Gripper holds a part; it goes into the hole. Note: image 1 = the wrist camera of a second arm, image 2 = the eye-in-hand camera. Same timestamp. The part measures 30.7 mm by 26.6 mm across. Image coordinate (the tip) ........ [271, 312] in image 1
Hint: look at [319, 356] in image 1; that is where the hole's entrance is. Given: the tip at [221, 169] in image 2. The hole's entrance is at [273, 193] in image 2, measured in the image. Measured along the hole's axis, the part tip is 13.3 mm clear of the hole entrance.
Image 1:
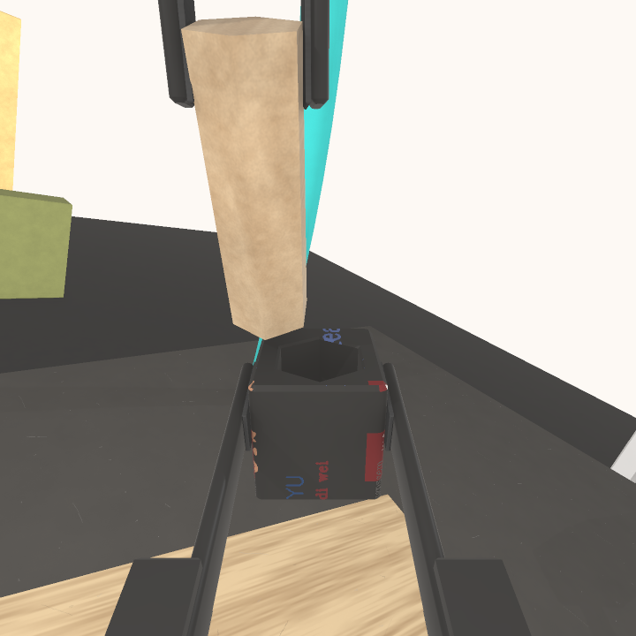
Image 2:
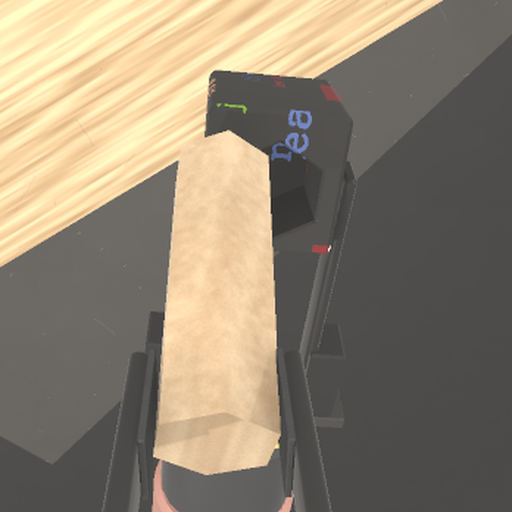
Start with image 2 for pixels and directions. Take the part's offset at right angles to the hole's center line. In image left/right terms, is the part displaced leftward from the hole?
Yes
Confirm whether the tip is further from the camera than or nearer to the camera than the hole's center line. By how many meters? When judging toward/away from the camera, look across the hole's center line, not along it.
0.0157 m nearer
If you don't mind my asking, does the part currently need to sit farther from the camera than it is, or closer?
farther
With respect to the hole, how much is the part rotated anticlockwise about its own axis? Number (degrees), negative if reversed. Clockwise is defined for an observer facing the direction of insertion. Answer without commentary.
-3
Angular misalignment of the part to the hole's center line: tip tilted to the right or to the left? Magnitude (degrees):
4 deg right
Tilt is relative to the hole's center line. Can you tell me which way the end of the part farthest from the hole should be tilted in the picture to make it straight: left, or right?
Right
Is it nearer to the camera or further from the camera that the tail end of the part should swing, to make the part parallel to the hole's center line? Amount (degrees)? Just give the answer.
20 deg nearer
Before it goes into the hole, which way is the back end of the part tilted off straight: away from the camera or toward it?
The back end is tilted 20° away from the camera.
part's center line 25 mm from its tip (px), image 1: [266, 258]
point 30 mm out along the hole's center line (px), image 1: [319, 279]
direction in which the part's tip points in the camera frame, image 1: [-0.01, 0.74, 0.67]
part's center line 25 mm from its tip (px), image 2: [219, 228]
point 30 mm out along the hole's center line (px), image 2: [281, 232]
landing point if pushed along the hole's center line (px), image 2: [220, 155]
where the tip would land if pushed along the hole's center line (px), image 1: [272, 343]
